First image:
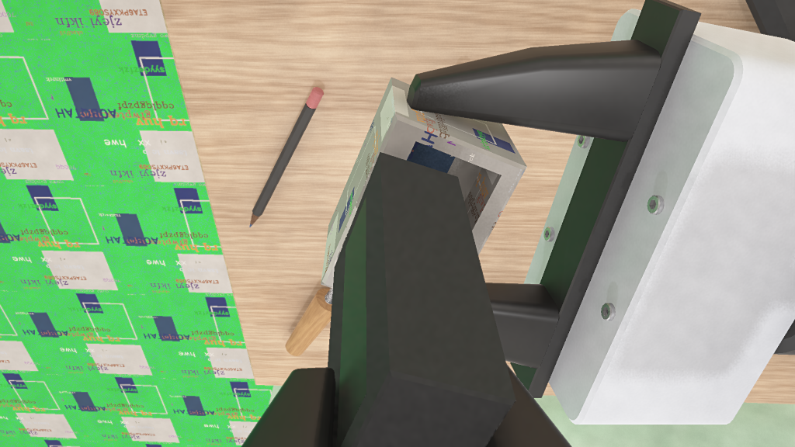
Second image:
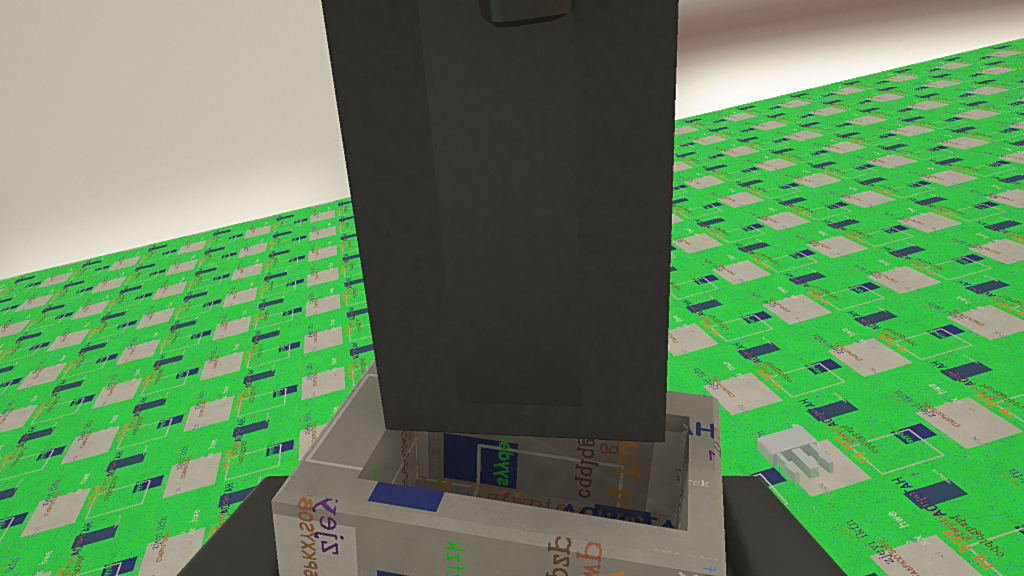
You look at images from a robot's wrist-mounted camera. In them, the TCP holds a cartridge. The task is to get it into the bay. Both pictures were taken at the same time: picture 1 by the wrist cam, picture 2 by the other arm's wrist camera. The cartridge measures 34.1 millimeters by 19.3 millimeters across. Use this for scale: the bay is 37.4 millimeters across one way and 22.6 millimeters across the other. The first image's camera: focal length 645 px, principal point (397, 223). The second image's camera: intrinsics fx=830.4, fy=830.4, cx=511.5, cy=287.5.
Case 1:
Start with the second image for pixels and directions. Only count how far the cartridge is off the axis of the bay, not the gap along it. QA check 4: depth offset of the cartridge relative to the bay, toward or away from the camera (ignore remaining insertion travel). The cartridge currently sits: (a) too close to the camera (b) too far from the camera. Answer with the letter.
b
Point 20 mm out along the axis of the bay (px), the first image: (433, 264)
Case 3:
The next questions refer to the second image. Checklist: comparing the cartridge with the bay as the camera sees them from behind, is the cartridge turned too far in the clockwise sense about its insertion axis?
No
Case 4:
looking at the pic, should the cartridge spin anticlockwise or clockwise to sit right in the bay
clockwise
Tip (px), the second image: (532, 394)
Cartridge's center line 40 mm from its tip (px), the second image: (515, 89)
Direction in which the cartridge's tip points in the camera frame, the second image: [0.06, 0.90, 0.44]
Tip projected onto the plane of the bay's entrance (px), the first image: (393, 218)
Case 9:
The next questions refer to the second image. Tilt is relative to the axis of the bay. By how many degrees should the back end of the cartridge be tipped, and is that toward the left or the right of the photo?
5°, toward the right.
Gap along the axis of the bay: 0.0020 m
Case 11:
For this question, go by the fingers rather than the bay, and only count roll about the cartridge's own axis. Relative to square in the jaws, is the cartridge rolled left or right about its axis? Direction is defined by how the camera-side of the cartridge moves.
Left
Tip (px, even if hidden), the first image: (393, 222)
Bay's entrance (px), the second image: (534, 445)
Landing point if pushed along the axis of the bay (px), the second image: (531, 407)
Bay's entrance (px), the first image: (426, 223)
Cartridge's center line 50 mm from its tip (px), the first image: (404, 371)
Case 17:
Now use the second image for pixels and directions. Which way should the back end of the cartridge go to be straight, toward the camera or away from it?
Away from the camera, by 2°.
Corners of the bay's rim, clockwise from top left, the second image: (416, 379), (689, 416), (687, 531), (356, 478)
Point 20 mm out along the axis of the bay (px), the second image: (542, 298)
